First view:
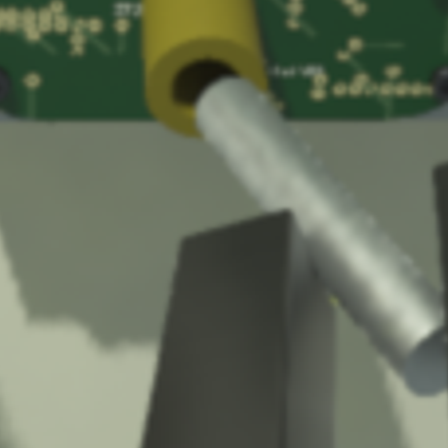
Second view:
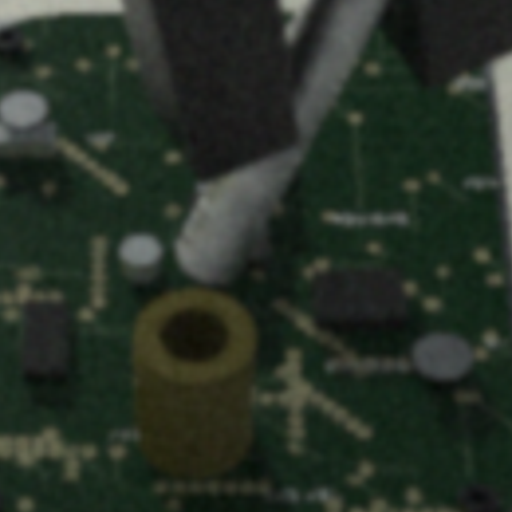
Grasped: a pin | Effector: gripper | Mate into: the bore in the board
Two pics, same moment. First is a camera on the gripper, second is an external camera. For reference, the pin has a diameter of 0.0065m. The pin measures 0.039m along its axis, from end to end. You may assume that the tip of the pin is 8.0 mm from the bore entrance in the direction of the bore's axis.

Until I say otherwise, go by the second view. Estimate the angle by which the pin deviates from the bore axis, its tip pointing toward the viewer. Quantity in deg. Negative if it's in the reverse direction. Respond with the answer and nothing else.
4

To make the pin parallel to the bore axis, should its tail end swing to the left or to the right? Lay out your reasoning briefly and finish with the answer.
Tip at (208, 258)
30 mm back along its center line: (328, 32)
If it were straight, that would be at (210, 31)
The difference has a component of 119.3 px to the right
At about 11.43 px/mm, that's 119.3 / 11.43 = 10.4 mm
Its tail end leans asin(10.4 / 30) = 20° that way, so its tip points to the left
So: left

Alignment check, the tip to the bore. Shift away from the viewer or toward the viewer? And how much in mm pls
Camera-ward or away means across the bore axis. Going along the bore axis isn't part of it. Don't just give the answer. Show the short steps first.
The second view: tip at (208, 258), bore at (194, 335)
The first view: tip at (227, 109), bore at (206, 88)
Let g be the gap along the axis, d the offset away from the second view's camera, and s the offset to the right in the second view
s ≈ 1.3 mm
In the second view it looks 7.5 mm out along the axis: 0.64 g + 0.77 d = 7.5
In the first view it looks 2.1 mm out along the axis: 0.56 g - 0.82 d + 0.13 s = 2.1
Solving: g = 8.0 mm, d = 3.1 mm
So: toward, 3.1 mm
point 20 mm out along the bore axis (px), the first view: (219, 217)
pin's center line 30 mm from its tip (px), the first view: (383, 292)
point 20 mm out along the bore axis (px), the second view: (194, 196)
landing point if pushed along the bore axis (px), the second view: (207, 311)
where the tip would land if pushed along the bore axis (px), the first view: (222, 62)

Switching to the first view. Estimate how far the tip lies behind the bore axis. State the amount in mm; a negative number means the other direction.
-2.8

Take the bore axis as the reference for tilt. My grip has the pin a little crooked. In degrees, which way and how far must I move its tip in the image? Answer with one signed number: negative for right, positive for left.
-21°

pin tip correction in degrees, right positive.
21
